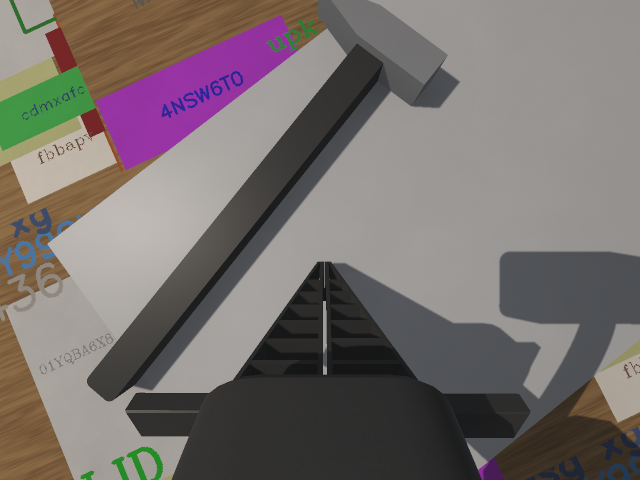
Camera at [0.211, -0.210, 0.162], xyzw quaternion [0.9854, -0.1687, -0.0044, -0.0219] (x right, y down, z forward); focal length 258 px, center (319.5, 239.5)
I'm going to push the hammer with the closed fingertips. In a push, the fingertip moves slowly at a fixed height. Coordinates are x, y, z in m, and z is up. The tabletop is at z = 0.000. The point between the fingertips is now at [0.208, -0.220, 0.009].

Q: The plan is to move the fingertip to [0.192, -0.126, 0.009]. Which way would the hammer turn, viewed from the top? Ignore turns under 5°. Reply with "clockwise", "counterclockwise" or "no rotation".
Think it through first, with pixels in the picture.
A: The push goes from [324, 269] to [248, 131].
In the picture, it goes mostly up.
The center of mass is at [360, 77].
The push's line passes left of the center of mass.
Pushing up, left of the center of mass, turns it clockwise.
Answer: clockwise

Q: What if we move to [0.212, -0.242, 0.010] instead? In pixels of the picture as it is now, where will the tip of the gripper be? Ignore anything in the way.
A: [343, 301]
